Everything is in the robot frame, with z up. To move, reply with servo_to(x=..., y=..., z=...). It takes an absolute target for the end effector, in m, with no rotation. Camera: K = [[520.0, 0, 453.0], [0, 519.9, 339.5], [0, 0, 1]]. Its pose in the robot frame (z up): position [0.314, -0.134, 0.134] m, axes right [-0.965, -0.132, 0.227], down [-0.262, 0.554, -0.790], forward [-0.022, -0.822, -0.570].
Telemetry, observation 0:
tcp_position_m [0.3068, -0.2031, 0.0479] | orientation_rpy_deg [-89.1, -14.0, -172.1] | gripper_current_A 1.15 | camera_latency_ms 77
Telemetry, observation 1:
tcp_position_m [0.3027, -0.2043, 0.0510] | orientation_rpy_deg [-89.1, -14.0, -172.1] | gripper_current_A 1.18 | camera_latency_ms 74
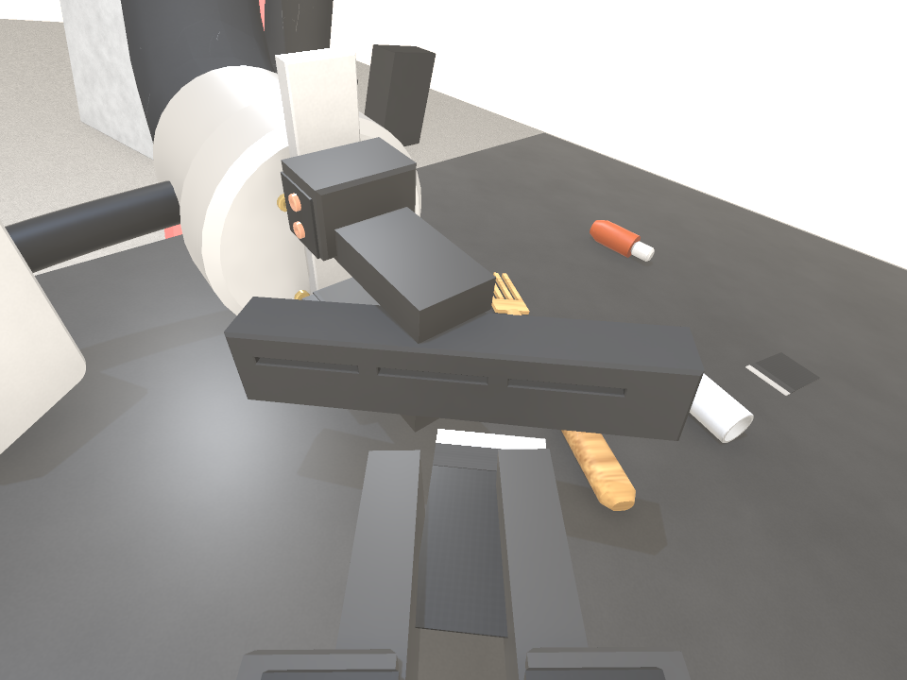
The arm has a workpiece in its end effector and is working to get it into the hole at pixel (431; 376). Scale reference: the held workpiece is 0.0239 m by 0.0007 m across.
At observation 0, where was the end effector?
[0.3068, -0.2031, 0.0479]
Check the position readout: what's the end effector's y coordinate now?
-0.2043
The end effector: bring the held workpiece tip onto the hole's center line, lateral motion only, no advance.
servo_to(x=0.3190, y=-0.2039, z=0.0563)
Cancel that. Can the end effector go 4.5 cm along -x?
servo_to(x=0.2577, y=-0.2043, z=0.0510)
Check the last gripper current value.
1.18 A
